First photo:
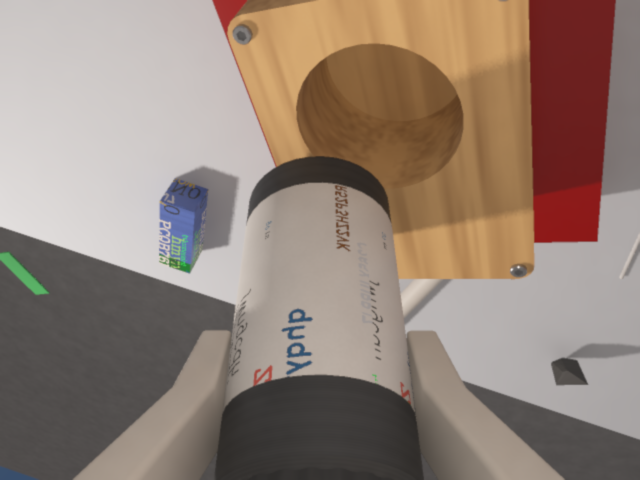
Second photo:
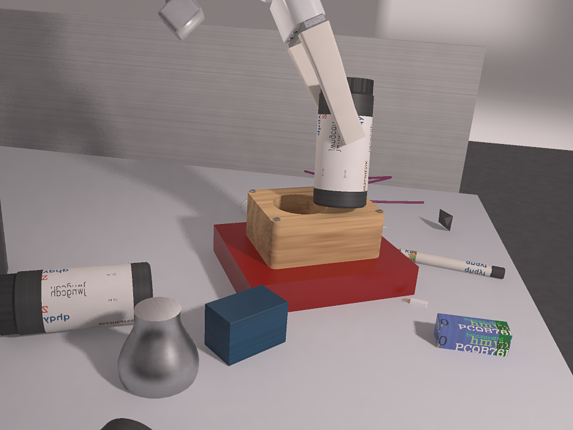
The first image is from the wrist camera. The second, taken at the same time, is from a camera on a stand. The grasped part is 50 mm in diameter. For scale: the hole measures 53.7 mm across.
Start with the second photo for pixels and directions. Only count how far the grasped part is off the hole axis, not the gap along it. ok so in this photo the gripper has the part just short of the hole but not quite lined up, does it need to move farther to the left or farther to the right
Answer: farther to the left
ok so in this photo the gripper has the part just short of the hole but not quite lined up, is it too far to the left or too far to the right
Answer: too far to the right
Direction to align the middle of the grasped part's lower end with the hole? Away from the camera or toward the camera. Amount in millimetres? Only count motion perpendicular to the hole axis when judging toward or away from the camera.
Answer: 11.6 mm away
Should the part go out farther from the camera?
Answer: Yes
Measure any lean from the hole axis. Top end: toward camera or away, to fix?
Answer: toward
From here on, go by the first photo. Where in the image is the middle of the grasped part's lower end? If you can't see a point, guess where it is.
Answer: (318, 208)
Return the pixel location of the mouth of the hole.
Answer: (377, 123)
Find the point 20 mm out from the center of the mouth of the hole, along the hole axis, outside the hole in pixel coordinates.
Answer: (365, 160)
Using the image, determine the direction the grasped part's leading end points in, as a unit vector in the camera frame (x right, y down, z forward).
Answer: [0.01, -0.72, 0.70]
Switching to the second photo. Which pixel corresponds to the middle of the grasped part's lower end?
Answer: (339, 205)
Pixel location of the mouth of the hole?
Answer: (300, 203)
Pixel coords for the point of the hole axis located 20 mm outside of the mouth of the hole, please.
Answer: (302, 184)
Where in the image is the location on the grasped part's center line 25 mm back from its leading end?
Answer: (341, 178)
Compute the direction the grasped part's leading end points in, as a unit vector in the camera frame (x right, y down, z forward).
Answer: [-0.05, 0.99, 0.14]
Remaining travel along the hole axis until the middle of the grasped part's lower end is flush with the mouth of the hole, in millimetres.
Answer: 6.8 mm
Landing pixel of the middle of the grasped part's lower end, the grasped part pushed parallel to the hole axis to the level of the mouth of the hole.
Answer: (338, 211)
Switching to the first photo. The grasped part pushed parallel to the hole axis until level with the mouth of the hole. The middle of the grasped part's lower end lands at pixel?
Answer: (323, 196)
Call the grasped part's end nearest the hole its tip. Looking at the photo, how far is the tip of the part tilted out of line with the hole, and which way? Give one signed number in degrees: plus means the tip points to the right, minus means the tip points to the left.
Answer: -13°
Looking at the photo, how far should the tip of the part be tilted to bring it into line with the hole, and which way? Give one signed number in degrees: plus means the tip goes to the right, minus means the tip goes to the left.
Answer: 13°
